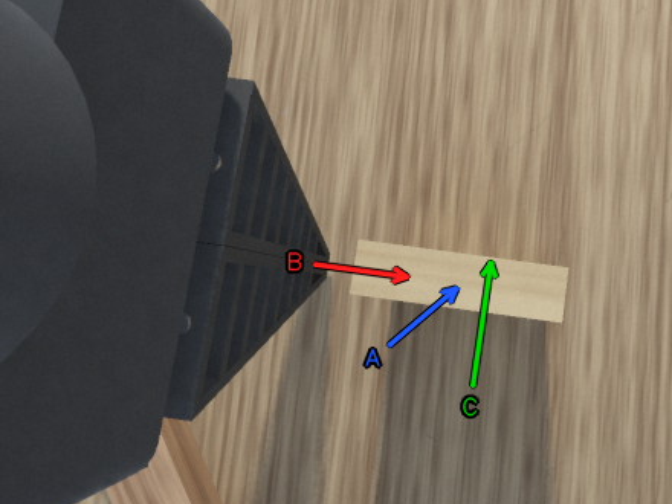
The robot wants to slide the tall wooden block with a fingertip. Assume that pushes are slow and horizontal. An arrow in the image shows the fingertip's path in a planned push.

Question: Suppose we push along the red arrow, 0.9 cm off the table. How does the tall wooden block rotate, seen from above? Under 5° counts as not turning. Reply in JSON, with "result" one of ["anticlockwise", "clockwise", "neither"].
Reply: {"result": "neither"}
